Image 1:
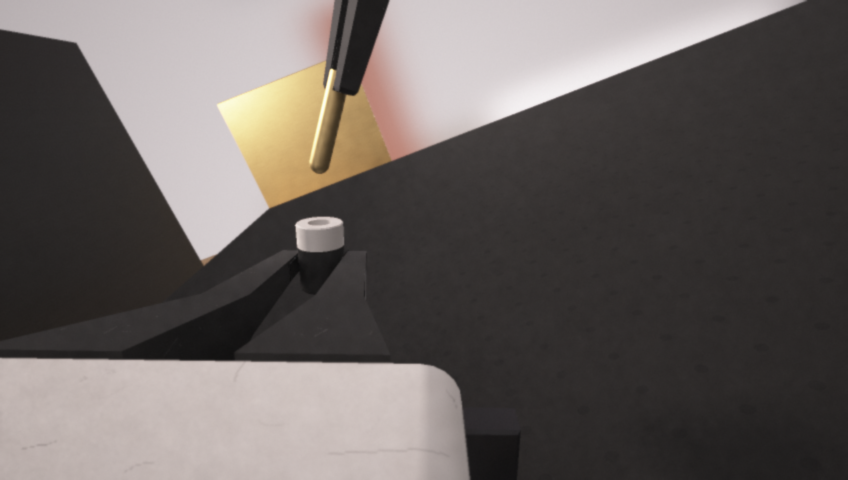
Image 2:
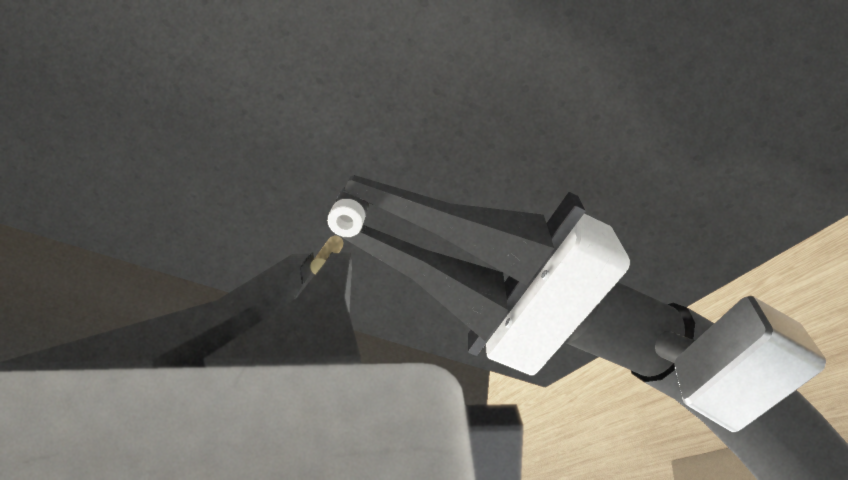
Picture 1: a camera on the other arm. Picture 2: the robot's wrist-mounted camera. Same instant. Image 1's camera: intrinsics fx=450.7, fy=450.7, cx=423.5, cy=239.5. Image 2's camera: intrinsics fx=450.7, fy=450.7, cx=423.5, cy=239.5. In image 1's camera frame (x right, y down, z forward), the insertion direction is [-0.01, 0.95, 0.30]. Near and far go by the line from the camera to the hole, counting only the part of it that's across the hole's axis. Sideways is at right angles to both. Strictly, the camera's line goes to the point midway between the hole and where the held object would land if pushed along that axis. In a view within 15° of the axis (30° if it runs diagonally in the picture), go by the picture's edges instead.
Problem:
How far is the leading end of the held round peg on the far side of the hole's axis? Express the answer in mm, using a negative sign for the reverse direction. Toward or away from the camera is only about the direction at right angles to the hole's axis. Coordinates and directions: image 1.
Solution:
0.1
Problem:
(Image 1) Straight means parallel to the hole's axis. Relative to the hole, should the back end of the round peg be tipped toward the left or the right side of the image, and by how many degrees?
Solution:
Toward the left side, 16 degrees
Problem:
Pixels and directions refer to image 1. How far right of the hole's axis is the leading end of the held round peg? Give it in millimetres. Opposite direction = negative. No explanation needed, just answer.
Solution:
0.3
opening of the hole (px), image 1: (319, 222)
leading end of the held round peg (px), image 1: (317, 173)
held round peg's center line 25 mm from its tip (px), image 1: (334, 98)
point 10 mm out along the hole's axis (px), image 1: (317, 194)
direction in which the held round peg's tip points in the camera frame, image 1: [-0.28, 0.93, 0.23]
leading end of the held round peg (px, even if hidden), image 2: (336, 241)
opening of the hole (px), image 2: (344, 222)
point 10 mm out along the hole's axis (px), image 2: (340, 233)
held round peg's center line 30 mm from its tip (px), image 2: (321, 264)
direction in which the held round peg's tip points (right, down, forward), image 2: [0.00, -0.27, 0.96]
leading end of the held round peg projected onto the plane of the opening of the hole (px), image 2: (344, 221)
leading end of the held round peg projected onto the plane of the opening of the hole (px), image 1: (320, 222)
